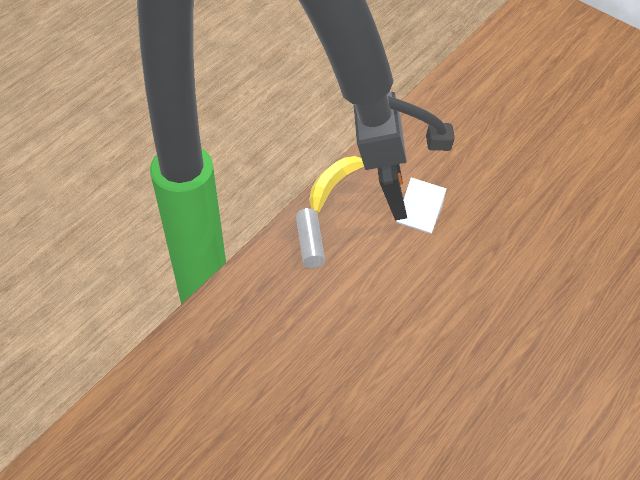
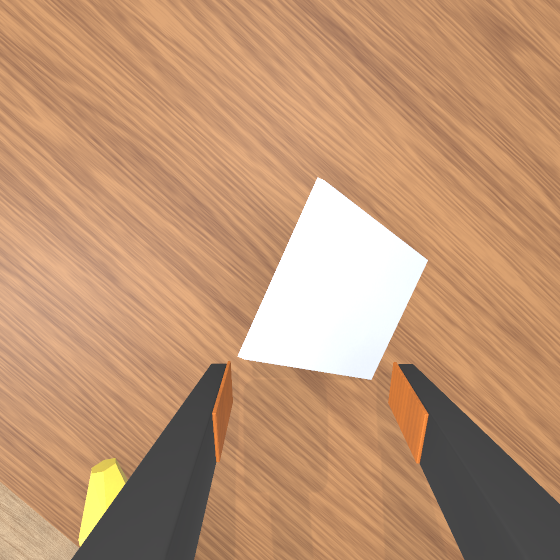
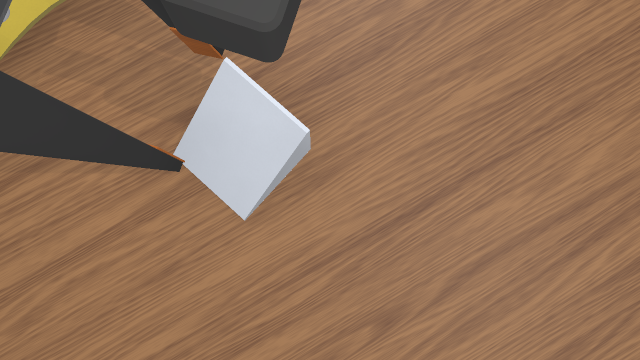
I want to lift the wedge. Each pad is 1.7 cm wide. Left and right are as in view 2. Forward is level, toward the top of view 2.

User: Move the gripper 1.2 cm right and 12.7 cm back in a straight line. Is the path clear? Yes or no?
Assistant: No
